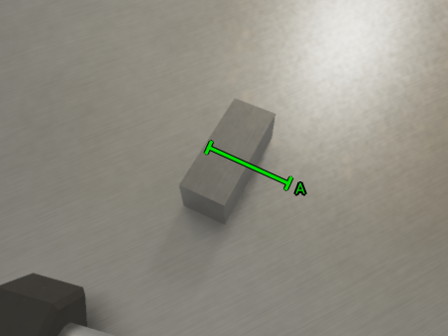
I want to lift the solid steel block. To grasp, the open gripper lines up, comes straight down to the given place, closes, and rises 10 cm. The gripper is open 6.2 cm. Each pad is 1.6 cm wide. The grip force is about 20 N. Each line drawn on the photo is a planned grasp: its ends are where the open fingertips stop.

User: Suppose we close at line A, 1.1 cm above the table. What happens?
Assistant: It's held firmly, and lifts cleanly.
